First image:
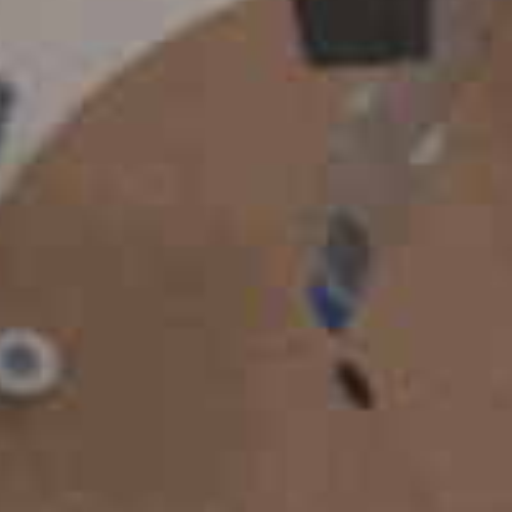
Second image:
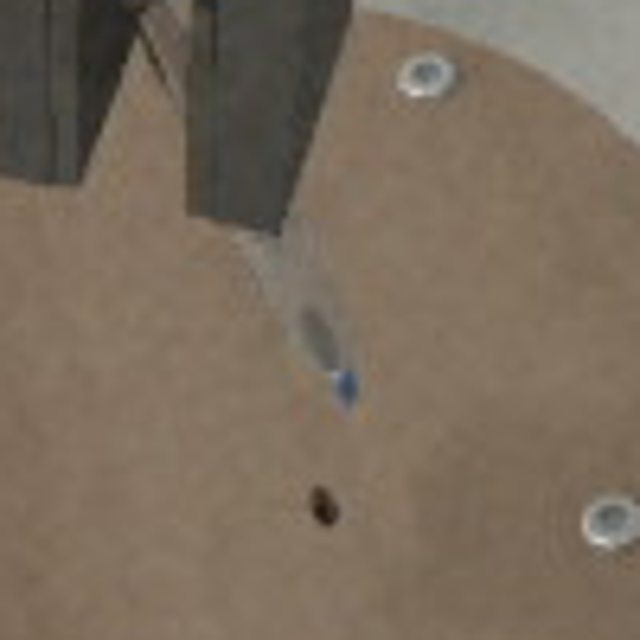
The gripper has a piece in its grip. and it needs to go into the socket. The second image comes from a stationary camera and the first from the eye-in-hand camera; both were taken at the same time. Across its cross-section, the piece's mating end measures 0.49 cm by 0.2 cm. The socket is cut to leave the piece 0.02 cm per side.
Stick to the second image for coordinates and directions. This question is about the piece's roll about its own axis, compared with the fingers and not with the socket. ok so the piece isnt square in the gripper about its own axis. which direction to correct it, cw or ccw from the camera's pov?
cw
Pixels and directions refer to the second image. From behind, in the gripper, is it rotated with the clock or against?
against
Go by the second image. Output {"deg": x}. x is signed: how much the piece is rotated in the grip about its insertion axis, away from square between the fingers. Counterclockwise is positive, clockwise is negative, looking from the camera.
{"deg": 29}
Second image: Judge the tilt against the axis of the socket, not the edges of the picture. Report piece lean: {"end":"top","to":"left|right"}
{"end":"top","to":"left"}
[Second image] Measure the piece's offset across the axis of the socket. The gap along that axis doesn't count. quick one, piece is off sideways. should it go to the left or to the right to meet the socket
to the left
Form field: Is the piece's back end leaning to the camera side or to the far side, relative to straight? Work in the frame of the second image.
The back end leans 3° to the camera side.
